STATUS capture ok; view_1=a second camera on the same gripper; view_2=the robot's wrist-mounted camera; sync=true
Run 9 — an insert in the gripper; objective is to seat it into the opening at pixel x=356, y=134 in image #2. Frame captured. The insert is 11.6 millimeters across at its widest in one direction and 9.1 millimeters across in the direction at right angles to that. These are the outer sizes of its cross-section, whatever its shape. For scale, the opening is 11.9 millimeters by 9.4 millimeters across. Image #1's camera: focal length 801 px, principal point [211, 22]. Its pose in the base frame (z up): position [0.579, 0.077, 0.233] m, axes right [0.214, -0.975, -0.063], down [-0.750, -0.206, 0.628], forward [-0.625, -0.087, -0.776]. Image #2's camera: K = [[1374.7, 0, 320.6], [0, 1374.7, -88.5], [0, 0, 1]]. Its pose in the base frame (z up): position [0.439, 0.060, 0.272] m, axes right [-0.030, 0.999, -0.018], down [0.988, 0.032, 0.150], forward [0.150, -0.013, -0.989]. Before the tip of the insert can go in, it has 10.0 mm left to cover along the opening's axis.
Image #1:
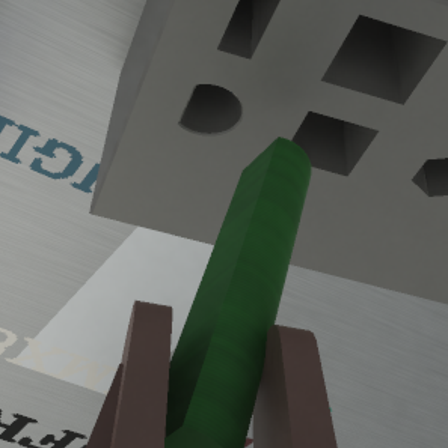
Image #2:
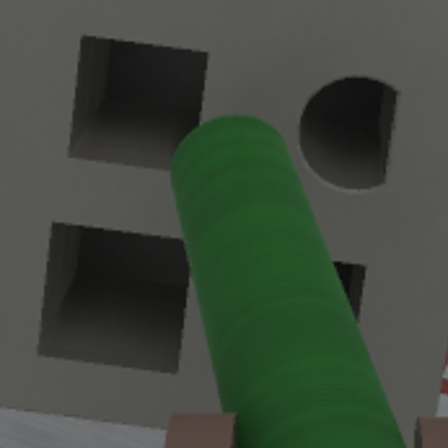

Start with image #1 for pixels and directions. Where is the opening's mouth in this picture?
[207, 110]
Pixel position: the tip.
[275, 166]
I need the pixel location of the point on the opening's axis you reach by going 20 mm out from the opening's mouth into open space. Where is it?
[198, 205]
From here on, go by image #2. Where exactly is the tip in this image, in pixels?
[231, 169]
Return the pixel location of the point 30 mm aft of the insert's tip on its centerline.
[293, 369]
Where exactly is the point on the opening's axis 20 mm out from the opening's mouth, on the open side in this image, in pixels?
[358, 205]
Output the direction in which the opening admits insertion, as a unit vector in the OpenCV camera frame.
[0.02, -0.15, 0.99]
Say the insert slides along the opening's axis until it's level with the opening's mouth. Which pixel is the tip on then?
[239, 136]
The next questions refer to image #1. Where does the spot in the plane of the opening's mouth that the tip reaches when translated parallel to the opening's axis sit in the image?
[275, 121]
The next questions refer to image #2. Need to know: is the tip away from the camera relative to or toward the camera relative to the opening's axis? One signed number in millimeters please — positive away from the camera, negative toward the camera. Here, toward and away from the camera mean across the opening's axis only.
+1.6
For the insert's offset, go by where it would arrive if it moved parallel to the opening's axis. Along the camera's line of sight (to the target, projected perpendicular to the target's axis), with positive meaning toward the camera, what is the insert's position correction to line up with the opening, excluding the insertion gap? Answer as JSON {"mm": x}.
{"mm": 1.6}
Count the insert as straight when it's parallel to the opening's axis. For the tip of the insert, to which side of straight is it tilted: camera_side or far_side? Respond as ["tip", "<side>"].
["tip", "camera_side"]
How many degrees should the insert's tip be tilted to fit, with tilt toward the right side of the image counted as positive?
14°
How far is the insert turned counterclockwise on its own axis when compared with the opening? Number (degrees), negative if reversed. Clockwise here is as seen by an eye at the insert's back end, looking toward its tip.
-16
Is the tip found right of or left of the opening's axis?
left
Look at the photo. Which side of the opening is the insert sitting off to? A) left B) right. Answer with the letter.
A
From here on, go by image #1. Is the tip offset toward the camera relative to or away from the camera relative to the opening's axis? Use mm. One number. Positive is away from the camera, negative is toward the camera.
+1.8
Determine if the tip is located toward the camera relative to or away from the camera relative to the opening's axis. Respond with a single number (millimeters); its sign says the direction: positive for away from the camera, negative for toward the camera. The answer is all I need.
+1.8
